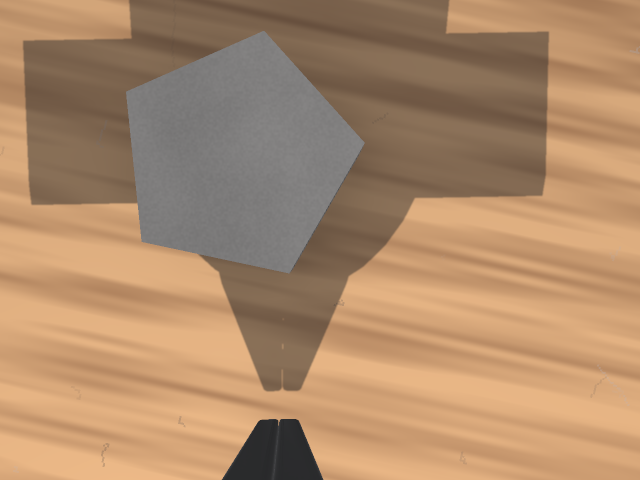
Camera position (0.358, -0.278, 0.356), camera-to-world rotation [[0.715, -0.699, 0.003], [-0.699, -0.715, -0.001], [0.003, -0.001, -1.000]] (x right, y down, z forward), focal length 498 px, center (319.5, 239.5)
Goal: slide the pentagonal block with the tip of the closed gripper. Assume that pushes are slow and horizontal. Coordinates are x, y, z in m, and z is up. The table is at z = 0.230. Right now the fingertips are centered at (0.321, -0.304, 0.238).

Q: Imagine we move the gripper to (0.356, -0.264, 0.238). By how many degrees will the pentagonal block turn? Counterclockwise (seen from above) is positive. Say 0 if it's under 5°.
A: 15
